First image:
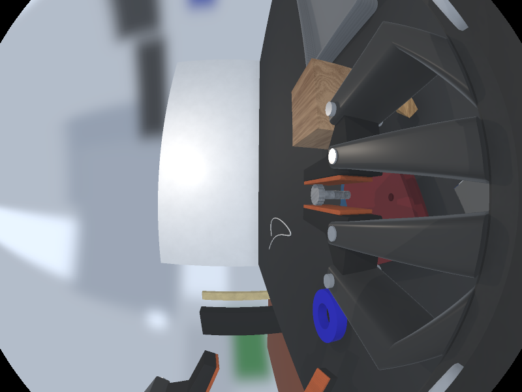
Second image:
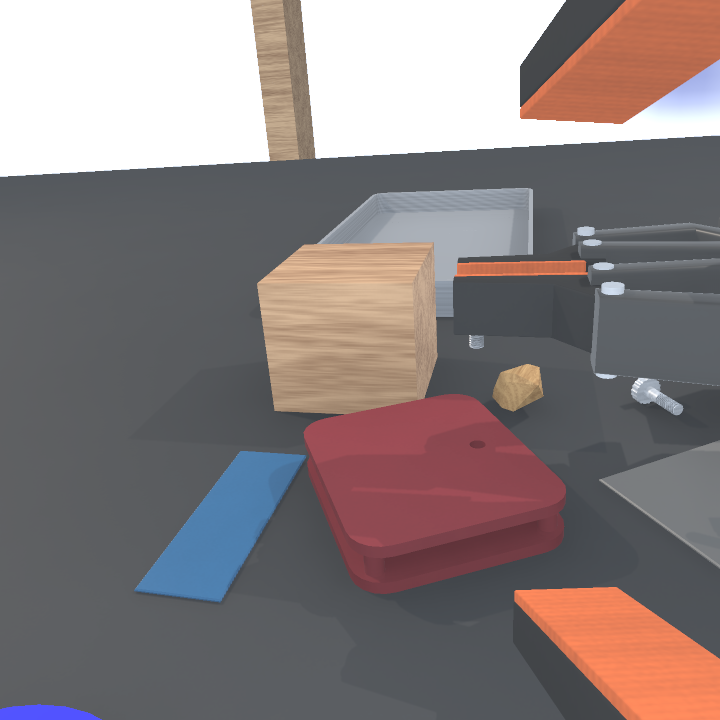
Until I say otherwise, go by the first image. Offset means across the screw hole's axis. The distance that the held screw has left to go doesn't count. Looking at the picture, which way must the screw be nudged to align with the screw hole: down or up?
Down
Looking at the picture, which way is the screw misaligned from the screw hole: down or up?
Up
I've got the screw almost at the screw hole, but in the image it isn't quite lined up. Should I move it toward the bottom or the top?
bottom
